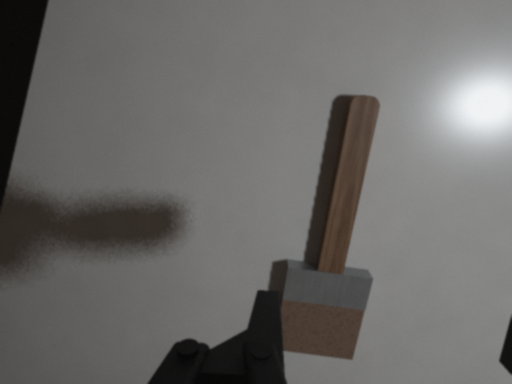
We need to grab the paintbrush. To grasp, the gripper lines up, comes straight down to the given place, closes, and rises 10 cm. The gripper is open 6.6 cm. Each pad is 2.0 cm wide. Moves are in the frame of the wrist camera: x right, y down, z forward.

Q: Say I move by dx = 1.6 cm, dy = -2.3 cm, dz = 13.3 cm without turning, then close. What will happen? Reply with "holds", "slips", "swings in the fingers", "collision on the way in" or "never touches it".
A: holds

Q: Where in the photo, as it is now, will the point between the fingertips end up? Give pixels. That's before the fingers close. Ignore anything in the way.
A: [335, 215]

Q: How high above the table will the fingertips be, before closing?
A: 0.7 cm

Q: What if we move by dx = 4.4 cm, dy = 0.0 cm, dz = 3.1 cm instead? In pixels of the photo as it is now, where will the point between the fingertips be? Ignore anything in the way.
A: [474, 294]

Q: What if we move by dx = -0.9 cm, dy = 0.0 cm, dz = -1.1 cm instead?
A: [374, 344]
